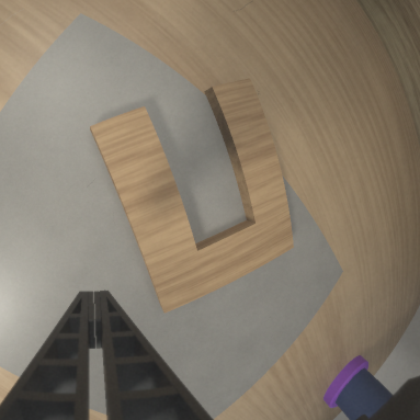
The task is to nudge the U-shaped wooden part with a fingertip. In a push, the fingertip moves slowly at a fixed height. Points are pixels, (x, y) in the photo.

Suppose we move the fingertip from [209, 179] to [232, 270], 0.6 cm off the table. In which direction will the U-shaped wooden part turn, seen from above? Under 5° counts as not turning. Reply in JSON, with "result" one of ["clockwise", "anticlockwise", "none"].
{"result": "none"}
